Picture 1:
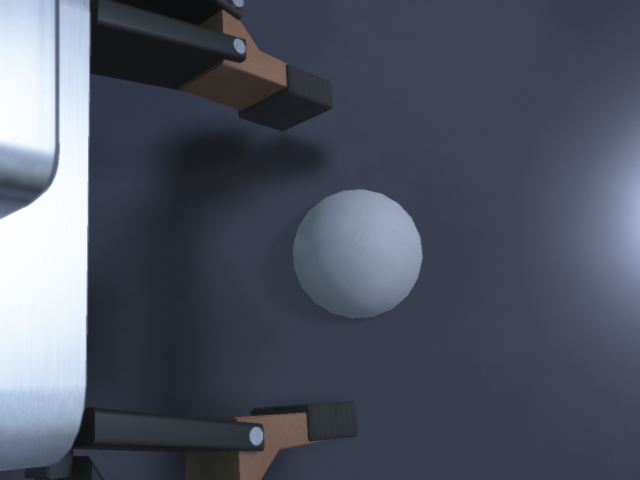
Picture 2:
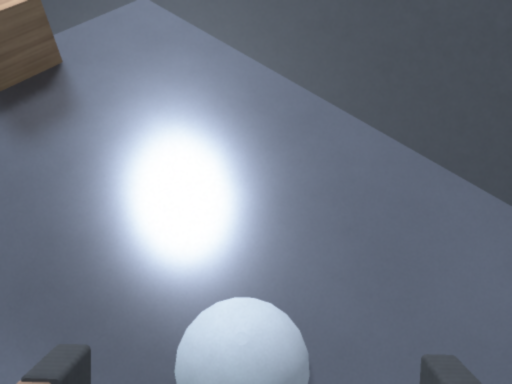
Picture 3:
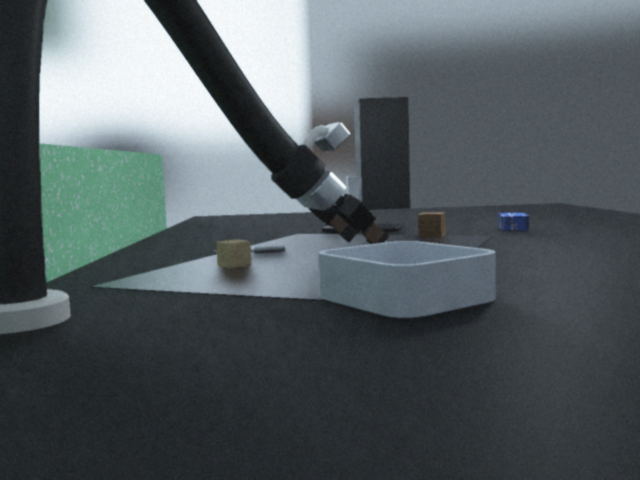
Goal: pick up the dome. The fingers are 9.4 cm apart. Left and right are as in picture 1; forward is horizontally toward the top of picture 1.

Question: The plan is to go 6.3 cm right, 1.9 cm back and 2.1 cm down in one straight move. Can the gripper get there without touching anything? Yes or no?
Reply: No
